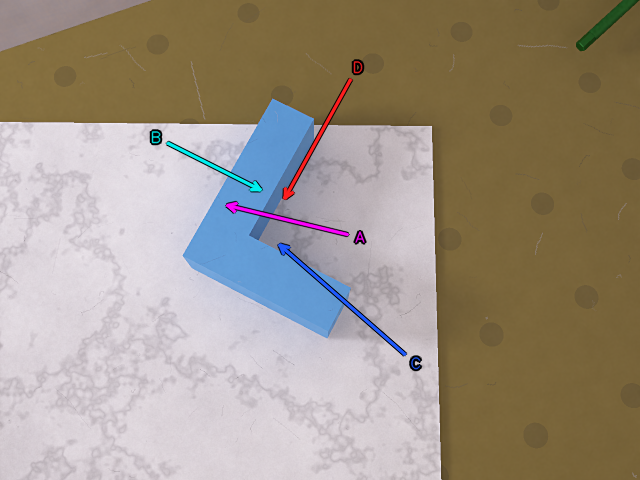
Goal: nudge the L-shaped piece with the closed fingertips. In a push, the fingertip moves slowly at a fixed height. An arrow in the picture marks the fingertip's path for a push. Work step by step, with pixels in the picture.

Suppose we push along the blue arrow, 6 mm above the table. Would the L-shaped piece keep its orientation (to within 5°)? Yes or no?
Center of mass: [265, 229]
Path: [404, 354] to [280, 245]
The line of the push goes through the center of mass.
That leaves almost no lever to turn it.
Answer: Yes
